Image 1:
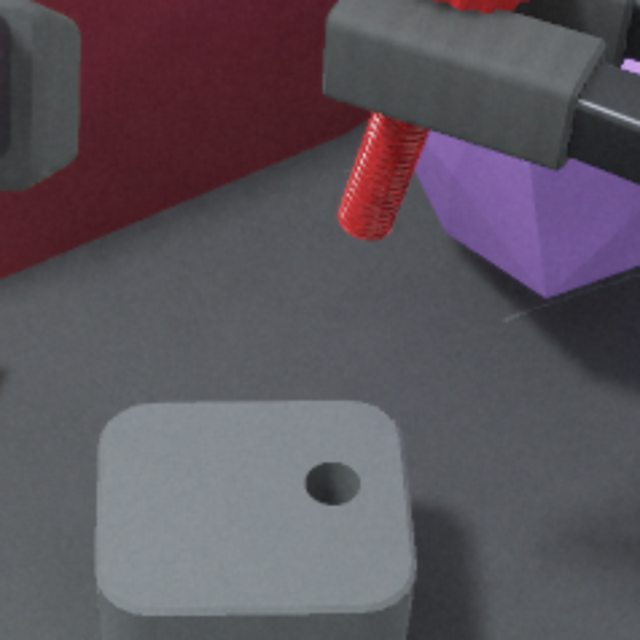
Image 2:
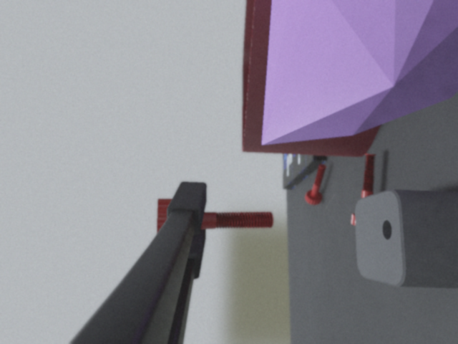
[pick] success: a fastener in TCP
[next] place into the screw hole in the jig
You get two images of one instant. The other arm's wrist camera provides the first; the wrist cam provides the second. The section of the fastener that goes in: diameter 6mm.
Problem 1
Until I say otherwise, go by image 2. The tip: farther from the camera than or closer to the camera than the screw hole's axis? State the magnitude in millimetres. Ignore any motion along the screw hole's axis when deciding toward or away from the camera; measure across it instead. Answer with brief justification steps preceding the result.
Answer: Image 2: tip at (271, 219), screw hole at (387, 229)
Image 1: tip at (364, 220), screw hole at (332, 483)
Let g be the gap along the axis, d the offset away from image 2's camera, and s the offset downward in image 2
s ≈ -2.0 mm
In image 2 it looks 36.7 mm out along the axis: 0.9 g + 0.44 d = 36.7
In image 1 it looks 1.1 mm across the axis (right is positive): -1.0 d + 0.06 s = 1.1
Solving: g = 41.4 mm, d = -1.2 mm
Final answer: 1.2 mm closer

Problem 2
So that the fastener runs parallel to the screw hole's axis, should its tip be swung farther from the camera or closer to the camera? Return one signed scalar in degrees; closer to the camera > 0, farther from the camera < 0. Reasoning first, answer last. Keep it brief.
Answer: If it were straight, the fastener would be seen about 82° from end-on
It's seen about 71° from end-on
Its back end leans 82 - 71 = 11° closer to the camera, so its tip points farther from the camera
Final answer: 11

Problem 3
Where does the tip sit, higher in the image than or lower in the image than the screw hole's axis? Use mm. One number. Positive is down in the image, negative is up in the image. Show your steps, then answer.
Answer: Tip at (271, 219), screw hole at (387, 229)
Gap along the axis ≈ 41.5 mm
Pushed straight in, it lands at (388, 224)
Its miss has a component of 5.8 px up in the image
Scale that way ≈ 2.87 px/mm
Offset = 5.8 / 2.87 = 2.0 mm
Final answer: -2.0

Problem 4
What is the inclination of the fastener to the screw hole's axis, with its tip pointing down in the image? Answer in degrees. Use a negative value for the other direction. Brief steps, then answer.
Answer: Tip at (271, 219)
30 mm back along its center line: (184, 220)
If it were straight, that would be at (185, 216)
The difference has a component of 4.1 px down in the image
At about 2.99 px/mm, that's 4.1 / 2.99 = 1.4 mm
Its back end leans asin(1.4 / 30) = 3° that way, so its tip points up in the image
Final answer: -3

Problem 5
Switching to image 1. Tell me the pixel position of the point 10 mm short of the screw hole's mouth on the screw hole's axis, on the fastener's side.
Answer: (336, 431)

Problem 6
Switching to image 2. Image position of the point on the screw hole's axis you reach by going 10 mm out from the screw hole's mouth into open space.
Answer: (359, 228)

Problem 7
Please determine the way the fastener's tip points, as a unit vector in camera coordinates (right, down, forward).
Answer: [0.97, 0.02, 0.22]

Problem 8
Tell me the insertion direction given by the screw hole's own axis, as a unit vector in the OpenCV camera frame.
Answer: [1.00, 0.04, 0.02]

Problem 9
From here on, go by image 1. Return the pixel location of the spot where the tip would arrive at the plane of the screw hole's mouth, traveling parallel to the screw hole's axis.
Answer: (342, 471)
